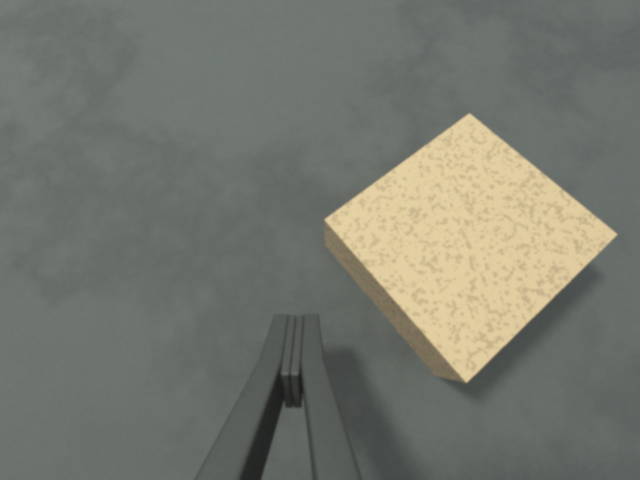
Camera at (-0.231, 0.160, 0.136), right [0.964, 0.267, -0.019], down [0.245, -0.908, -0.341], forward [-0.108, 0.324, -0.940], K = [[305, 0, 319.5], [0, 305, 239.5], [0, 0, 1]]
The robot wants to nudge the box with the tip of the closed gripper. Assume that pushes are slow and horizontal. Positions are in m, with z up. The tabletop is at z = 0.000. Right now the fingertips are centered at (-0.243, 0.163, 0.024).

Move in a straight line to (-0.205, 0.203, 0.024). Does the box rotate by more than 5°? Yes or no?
No
